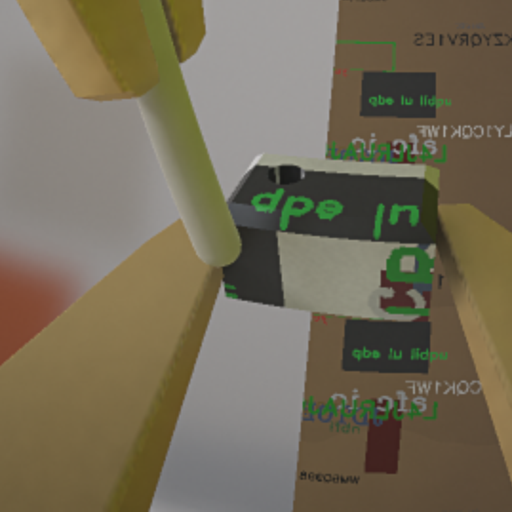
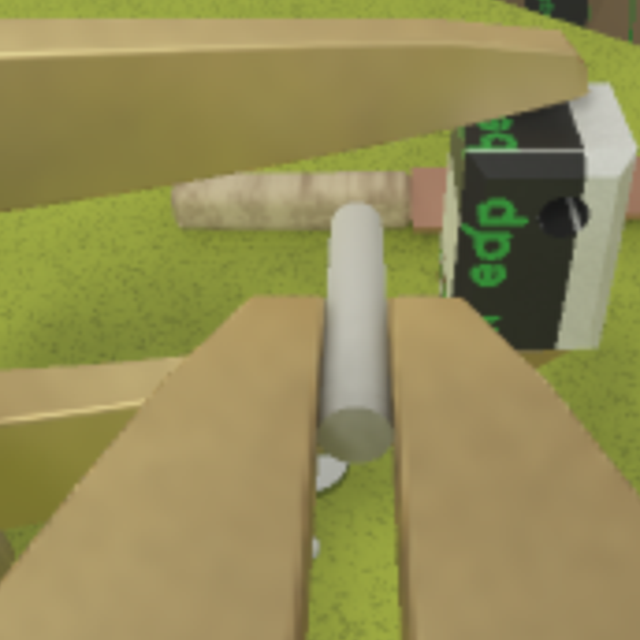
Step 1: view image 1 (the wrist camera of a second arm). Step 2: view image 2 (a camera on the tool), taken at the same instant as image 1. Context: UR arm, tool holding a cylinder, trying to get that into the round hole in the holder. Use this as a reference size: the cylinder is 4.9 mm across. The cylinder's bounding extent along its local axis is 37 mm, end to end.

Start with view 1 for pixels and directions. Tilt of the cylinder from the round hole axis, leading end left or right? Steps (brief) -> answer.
Leading end at (224, 261)
20 mm back along its center line: (160, 91)
If it were straight, that would be at (201, 91)
The difference has a component of 42.1 px left
At about 10.8 px/mm, that's 42.1 / 10.8 = 3.9 mm
Its tail end leans asin(3.9 / 20) = 11° that way, so its leading end points right
Final answer: Right
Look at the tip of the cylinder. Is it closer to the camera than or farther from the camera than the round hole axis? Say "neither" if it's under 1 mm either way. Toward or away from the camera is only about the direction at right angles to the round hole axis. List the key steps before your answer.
View 1: leading end at (224, 261), round hole at (286, 174)
View 2: leading end at (356, 217), round hole at (564, 217)
Let g be the gap along the axis, d the offset away from view 1's camera, and s the offset to the right in view 1
s ≈ -8.4 mm
In view 1 it looks -9.3 mm out along the axis: 0.85 g + 0.53 d + 0.03 s = -9.3
In view 2 it looks -19.3 mm across the axis (right is positive): 1.0 d + 0.04 s = -19.3
Solving: g = 1.2 mm, d = -19.0 mm
Final answer: Closer
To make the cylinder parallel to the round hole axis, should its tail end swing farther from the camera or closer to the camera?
Closer
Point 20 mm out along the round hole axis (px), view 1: (277, 36)
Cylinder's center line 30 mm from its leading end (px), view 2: (355, 380)
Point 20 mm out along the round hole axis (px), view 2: (600, 349)
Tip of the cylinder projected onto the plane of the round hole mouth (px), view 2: (356, 210)
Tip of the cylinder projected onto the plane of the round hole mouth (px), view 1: (226, 269)
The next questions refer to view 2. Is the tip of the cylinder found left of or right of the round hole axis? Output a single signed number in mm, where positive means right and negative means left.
-20.2
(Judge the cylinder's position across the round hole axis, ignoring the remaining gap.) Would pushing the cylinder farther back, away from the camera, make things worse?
No
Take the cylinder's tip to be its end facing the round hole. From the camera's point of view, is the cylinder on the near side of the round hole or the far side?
The near side.
